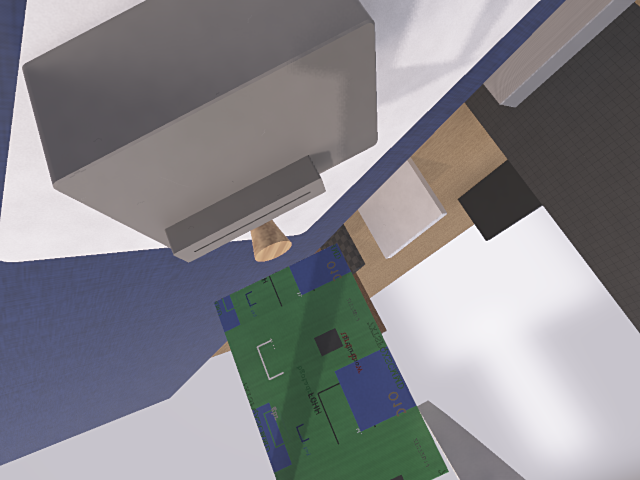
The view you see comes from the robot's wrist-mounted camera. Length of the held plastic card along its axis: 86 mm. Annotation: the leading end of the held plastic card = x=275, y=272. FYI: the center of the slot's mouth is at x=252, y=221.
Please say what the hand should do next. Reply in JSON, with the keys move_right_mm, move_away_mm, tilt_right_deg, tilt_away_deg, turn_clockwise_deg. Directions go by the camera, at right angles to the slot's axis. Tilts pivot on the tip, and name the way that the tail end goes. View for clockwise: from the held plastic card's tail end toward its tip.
{"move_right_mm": 0.0, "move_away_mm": 0.0, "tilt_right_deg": 2, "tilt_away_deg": 0, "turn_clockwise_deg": 0}
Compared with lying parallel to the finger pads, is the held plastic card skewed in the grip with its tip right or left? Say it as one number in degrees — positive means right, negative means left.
3
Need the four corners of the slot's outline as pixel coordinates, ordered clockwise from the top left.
x=196, y=250, x=307, y=192, x=308, y=193, x=197, y=251
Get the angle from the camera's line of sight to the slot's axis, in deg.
64
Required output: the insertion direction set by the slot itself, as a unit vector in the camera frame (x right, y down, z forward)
[-0.43, -0.84, 0.32]
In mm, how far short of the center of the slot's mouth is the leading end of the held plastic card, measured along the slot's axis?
24.3 mm
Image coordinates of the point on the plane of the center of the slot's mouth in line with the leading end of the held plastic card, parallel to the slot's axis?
x=252, y=221
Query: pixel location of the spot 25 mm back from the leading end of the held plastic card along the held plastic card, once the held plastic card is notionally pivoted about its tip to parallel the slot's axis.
x=301, y=330
